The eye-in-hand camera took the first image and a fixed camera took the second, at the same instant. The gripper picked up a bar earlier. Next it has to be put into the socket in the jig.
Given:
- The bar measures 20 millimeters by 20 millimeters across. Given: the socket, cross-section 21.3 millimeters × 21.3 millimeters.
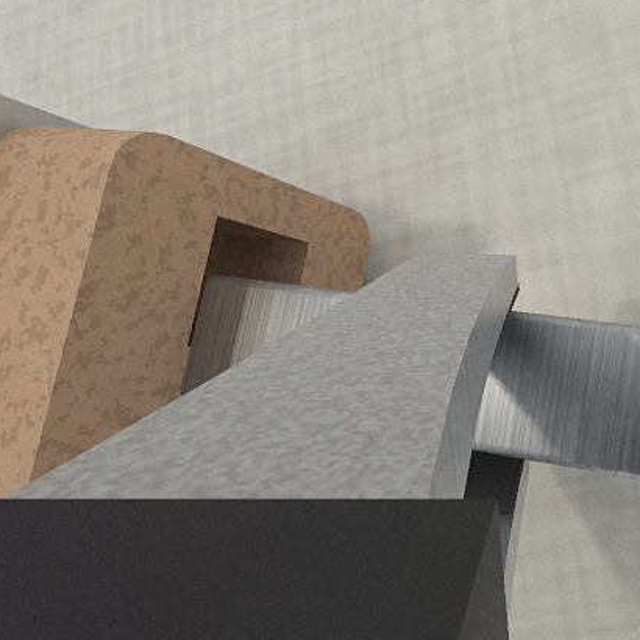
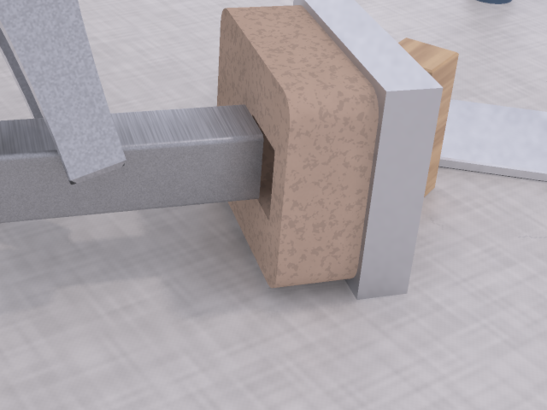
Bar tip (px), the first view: (243, 339)
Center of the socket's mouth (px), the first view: (254, 289)
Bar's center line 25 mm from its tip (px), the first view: (367, 358)
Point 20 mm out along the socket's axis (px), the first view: (351, 301)
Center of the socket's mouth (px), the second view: (260, 167)
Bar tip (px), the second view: (251, 151)
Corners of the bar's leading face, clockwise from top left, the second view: (243, 102), (263, 136), (258, 200), (240, 164)
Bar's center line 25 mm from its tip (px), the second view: (161, 158)
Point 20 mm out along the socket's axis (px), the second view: (187, 173)
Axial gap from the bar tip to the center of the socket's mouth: 0.1 mm
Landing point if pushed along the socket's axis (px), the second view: (251, 151)
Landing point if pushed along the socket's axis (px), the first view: (242, 339)
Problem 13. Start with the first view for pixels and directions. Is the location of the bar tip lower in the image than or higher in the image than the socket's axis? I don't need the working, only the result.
Lower
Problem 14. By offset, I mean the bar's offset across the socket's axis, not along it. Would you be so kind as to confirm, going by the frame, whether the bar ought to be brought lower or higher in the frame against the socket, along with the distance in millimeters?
Higher, 8.9 mm
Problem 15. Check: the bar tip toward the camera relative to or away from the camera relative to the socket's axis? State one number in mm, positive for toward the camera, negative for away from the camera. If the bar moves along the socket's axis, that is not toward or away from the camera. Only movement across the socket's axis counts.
0.1
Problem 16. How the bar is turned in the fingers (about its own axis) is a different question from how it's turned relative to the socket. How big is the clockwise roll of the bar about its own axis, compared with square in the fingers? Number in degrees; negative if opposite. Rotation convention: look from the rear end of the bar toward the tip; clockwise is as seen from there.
30
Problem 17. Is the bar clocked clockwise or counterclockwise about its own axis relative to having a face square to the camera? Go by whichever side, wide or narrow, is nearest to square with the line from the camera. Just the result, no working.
Counterclockwise
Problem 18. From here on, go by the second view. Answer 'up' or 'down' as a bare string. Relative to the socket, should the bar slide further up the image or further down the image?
down
